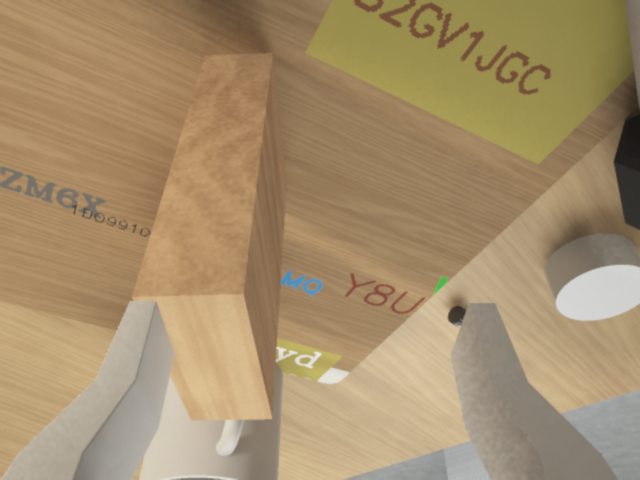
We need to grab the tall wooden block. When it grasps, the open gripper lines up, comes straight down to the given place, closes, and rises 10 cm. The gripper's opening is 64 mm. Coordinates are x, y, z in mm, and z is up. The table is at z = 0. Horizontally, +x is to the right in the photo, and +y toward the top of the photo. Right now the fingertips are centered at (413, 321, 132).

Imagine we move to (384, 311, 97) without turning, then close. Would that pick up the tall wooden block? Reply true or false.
true

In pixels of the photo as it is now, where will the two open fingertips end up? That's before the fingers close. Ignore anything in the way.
(91, 242) and (323, 243)
